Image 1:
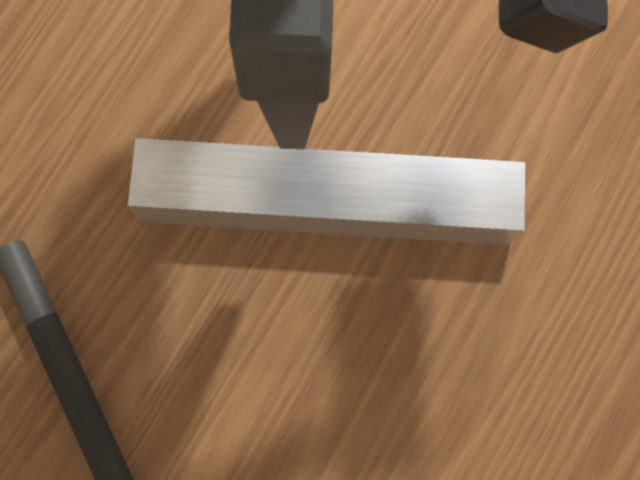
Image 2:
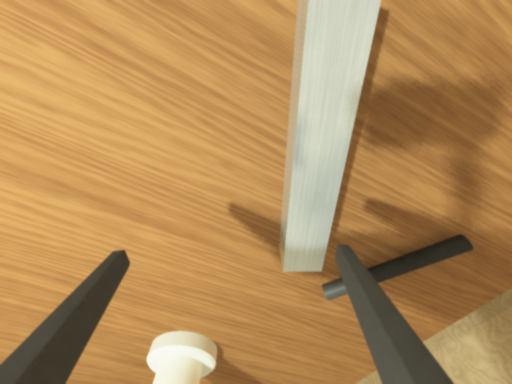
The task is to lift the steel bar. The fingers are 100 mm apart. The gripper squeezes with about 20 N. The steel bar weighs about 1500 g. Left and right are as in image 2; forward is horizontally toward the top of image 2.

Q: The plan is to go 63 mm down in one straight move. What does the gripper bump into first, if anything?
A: The steel bar
